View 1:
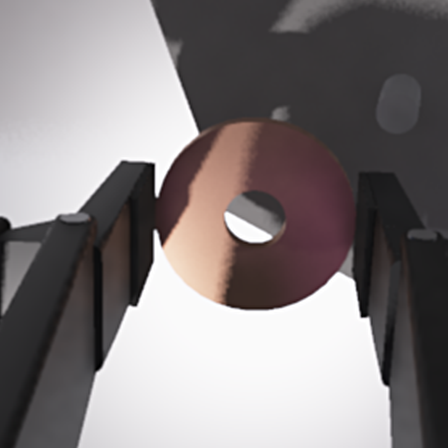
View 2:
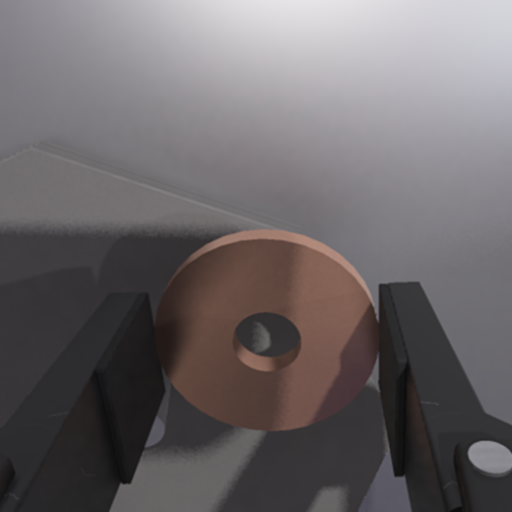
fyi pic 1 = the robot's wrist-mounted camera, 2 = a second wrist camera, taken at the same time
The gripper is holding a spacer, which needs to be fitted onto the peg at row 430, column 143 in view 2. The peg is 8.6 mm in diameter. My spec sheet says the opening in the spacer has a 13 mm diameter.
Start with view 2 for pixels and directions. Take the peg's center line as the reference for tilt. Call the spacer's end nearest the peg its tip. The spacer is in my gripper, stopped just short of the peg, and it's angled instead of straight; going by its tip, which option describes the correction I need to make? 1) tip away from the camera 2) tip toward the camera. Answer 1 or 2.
1

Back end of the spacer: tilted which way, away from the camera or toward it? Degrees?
Away from the camera, 5°

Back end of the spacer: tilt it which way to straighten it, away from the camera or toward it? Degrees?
Toward the camera, 5°

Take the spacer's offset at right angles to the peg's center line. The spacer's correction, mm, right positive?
-24.1 mm

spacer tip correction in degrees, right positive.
-8

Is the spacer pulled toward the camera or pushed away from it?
pulled
